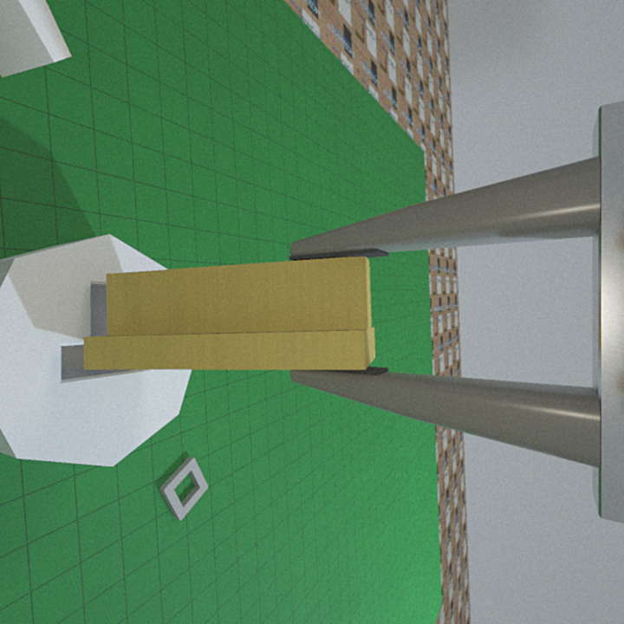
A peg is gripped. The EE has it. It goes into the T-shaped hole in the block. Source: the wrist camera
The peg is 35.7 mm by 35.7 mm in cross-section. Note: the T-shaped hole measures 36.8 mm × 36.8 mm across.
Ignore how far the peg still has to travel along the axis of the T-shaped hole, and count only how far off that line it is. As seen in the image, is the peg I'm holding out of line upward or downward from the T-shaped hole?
upward
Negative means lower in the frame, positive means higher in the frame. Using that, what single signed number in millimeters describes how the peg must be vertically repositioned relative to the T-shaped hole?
-3.9 mm
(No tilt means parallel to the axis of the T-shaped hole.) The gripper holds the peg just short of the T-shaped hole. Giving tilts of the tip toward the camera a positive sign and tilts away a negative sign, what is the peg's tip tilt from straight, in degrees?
+17.4°
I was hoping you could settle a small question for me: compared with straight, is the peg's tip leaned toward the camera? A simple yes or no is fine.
Yes
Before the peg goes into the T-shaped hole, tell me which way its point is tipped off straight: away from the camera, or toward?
Toward
